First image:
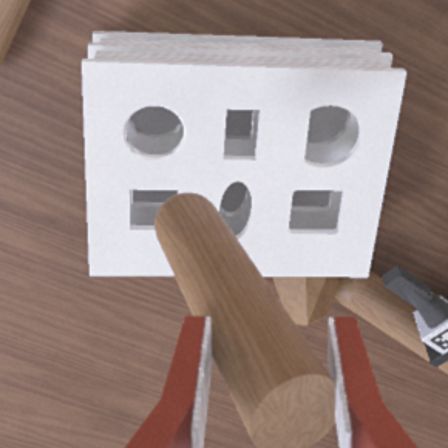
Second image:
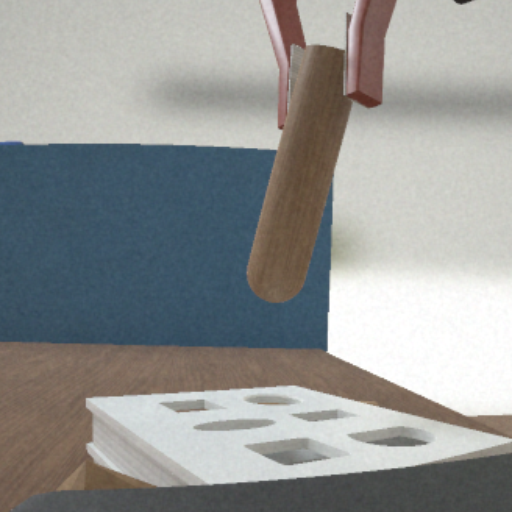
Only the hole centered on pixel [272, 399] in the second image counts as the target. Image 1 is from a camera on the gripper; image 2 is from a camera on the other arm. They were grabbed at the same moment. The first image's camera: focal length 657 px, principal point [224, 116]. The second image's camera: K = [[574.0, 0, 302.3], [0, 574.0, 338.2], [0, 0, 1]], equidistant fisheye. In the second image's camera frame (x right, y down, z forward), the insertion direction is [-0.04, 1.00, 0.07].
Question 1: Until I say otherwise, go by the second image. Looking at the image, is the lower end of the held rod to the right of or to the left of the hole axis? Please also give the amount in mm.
2.8 mm left
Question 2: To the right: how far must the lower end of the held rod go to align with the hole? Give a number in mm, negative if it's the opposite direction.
2.8
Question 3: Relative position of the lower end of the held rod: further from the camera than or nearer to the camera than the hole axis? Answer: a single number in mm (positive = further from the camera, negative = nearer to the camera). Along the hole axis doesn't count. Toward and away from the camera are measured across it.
-14.0
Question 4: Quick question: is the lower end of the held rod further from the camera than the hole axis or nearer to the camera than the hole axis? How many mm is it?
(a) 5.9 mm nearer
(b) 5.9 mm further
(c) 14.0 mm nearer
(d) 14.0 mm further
c
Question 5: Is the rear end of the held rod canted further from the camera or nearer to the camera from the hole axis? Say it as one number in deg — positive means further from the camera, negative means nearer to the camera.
-10.7
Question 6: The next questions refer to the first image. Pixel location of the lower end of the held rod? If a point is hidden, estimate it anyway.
[179, 210]
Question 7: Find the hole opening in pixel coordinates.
[154, 133]
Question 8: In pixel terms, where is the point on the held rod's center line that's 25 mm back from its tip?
[199, 245]
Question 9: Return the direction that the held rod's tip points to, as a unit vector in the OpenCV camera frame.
[-0.33, -0.35, 0.88]
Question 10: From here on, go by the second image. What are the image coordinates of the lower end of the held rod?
[269, 300]
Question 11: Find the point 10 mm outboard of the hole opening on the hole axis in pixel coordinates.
[273, 376]
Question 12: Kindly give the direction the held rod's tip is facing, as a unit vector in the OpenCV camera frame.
[-0.25, 0.94, 0.24]
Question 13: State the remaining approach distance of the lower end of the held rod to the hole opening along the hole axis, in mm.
41.9 mm
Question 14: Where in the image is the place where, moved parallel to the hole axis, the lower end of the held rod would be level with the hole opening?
[266, 405]
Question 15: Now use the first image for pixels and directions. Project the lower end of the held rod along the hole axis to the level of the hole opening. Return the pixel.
[179, 154]
